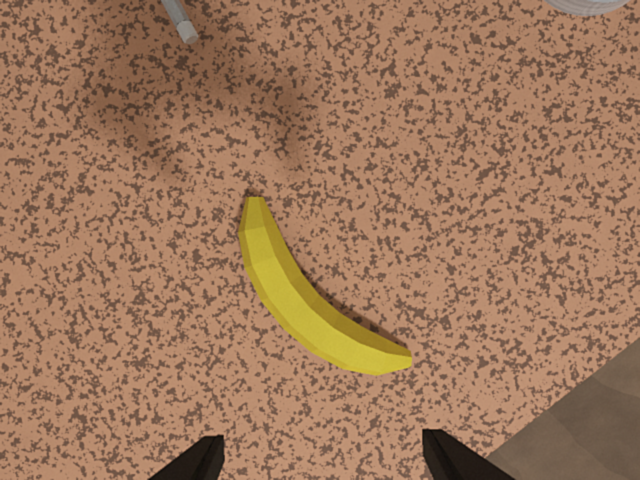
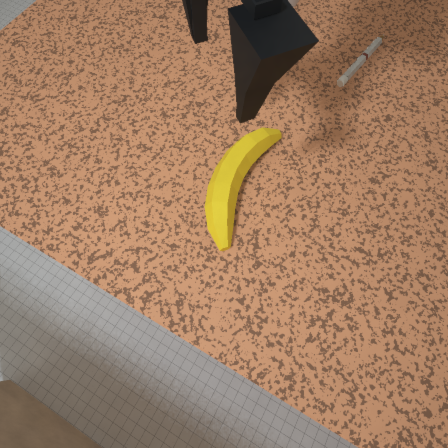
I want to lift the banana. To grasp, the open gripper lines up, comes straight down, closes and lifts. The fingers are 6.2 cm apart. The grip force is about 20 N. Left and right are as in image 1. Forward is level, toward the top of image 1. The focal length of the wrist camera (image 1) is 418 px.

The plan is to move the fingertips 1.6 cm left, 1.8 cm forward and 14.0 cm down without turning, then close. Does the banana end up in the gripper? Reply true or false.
true

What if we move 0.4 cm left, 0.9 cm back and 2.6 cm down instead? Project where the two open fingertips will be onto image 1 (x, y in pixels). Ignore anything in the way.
[230, 434] and [394, 429]

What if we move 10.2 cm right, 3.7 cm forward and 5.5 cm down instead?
[482, 299] and [622, 295]
